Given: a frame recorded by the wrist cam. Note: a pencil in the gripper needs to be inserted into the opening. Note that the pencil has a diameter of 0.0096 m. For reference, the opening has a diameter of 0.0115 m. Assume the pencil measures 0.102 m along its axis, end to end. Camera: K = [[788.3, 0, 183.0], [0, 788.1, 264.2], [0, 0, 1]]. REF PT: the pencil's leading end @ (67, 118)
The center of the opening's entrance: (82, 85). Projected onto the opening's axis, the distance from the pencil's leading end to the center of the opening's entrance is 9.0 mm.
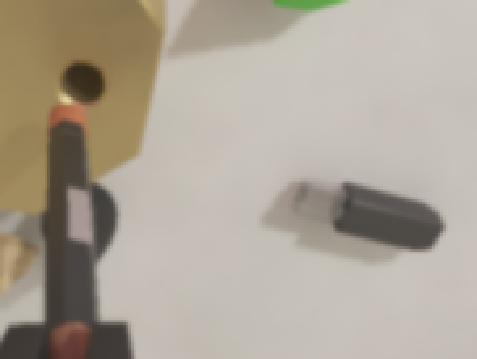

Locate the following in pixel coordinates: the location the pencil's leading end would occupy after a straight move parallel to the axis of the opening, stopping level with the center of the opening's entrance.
(71, 102)
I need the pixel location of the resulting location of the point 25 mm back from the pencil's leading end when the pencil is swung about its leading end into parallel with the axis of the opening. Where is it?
(56, 169)
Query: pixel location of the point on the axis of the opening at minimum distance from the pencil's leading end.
(79, 101)
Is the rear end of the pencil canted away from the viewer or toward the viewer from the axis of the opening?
Toward
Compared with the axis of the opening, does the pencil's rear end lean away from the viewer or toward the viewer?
Toward
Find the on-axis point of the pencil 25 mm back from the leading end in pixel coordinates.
(68, 163)
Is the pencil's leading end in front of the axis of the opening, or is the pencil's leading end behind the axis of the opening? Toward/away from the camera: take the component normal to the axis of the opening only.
Behind
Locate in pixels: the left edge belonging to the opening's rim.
(59, 80)
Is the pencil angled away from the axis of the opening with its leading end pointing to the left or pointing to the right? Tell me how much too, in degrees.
Left, 5 degrees
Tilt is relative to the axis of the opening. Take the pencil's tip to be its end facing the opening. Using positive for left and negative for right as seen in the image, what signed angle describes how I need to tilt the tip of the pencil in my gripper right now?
-5°
